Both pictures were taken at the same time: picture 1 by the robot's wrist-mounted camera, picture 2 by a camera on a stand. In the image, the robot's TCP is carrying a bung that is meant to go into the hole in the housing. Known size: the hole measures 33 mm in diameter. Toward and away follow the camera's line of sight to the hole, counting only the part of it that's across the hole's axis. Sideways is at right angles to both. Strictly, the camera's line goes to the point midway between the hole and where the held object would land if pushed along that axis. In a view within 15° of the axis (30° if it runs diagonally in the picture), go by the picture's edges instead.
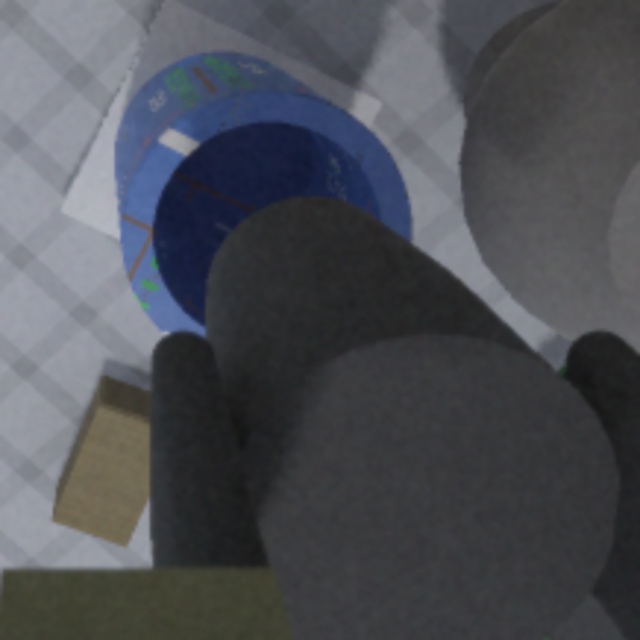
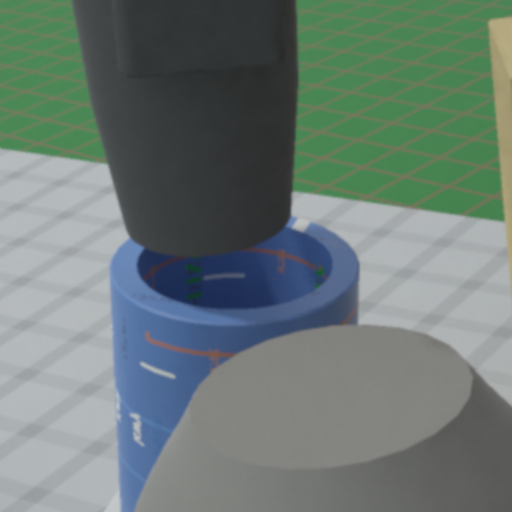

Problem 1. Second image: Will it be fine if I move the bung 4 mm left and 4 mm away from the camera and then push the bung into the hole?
No. That move goes the wrong way. Swing the bung's back end 5° right, pivoting on its leading end. Shift the bung 4 mm right and 4 mm away from the camera. Then guide it straight in.
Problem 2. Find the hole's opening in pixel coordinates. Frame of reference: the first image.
(267, 234)
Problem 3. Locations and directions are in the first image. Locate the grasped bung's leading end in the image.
(307, 292)
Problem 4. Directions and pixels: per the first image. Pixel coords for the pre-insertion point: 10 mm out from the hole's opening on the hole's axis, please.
(280, 256)
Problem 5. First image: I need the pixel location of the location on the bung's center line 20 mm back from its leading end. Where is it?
(346, 369)
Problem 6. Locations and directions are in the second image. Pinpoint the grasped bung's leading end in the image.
(208, 217)
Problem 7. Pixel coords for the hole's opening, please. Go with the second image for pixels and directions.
(235, 262)
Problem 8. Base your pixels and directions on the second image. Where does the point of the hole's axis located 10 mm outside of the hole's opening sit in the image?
(234, 208)
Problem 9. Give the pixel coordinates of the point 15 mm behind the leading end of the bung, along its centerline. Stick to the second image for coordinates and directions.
(199, 132)
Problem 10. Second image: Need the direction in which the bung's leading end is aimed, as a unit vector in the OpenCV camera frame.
[0.05, 0.89, 0.46]
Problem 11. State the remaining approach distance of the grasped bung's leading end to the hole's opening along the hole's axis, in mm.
10 mm
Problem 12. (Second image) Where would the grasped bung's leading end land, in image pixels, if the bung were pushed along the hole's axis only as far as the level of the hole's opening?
(209, 274)
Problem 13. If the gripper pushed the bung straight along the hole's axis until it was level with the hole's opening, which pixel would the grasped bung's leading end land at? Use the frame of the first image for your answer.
(291, 267)
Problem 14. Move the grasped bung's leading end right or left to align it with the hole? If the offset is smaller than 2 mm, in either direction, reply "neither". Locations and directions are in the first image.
neither
